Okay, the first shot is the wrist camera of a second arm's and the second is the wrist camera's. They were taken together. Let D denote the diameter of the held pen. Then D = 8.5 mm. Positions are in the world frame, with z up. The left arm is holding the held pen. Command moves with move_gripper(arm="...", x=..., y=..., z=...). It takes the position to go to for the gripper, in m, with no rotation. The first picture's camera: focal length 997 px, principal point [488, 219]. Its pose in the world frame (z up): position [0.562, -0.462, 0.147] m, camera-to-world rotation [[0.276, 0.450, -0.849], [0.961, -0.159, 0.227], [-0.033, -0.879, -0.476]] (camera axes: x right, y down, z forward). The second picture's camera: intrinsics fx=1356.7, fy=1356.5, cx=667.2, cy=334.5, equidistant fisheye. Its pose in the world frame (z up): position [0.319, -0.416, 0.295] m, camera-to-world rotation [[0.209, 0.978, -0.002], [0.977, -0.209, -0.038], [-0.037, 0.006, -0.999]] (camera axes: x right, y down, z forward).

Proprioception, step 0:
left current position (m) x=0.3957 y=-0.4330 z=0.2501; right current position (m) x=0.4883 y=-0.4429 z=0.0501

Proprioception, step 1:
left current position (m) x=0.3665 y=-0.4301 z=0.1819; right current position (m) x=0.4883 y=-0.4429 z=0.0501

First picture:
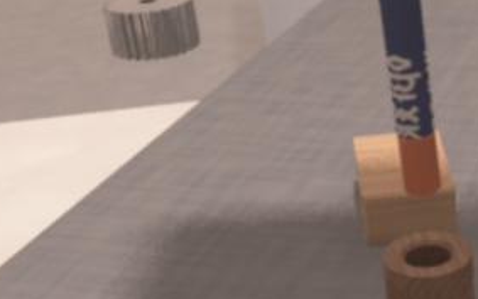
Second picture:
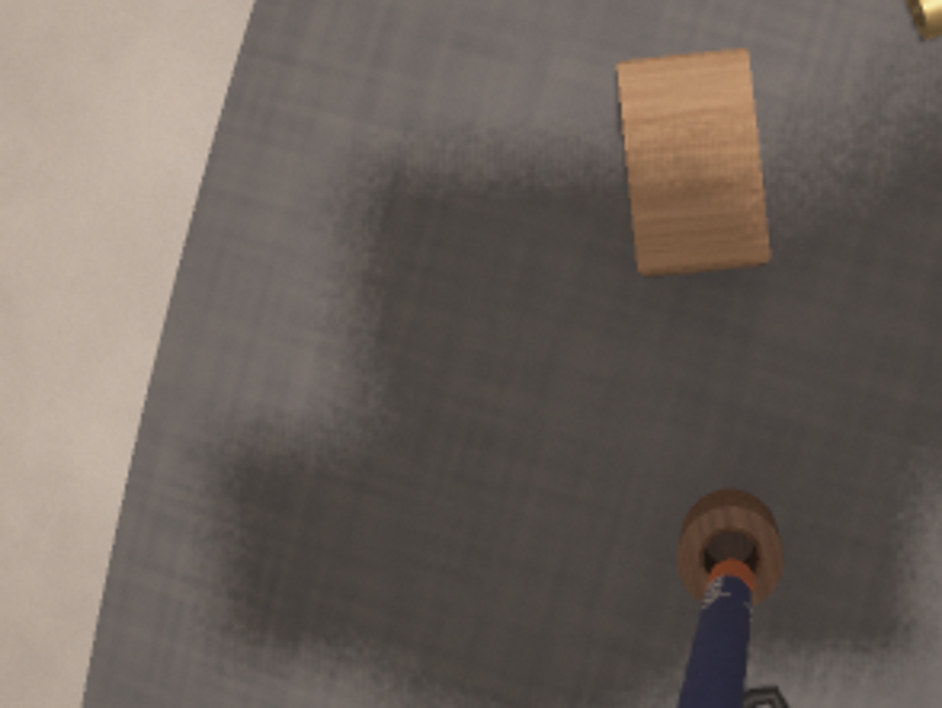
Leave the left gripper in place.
move_gripper(arm="left", x=0.3665, y=-0.4301, z=0.1819)

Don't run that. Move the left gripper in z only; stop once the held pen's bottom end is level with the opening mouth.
move_gripper(arm="left", x=0.3665, y=-0.4301, z=0.1648)

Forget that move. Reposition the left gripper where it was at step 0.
move_gripper(arm="left", x=0.3957, y=-0.4330, z=0.2501)
